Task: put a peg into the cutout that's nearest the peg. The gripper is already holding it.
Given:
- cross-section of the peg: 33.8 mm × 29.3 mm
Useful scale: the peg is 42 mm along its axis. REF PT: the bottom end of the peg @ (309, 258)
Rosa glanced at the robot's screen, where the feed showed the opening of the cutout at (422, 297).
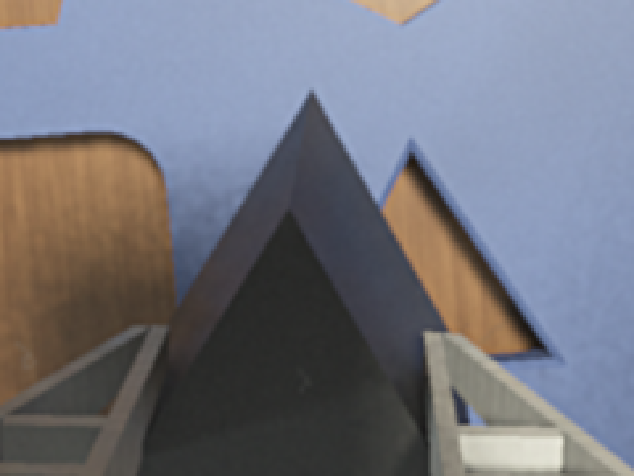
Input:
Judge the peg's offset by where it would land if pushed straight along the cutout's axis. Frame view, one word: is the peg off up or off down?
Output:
up

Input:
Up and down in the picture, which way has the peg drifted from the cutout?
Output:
Up

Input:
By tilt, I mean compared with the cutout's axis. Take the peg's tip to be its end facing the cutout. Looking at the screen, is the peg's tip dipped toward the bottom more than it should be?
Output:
No

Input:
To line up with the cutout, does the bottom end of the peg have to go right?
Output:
yes

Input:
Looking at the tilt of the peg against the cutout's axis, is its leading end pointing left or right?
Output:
right

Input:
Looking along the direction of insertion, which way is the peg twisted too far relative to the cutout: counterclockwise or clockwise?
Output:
clockwise

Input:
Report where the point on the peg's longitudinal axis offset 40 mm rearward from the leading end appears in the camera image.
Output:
(287, 429)

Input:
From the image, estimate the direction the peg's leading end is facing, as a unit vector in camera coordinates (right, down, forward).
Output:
[0.01, -0.21, 0.98]

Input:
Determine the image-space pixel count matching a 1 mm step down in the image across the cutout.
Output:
7.4

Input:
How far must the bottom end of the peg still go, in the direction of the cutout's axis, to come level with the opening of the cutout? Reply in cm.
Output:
Unclear when looking along the axis: probably 1.6 to 3.4 cm. A side view would settle it.

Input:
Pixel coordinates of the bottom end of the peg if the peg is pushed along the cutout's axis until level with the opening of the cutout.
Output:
(312, 217)
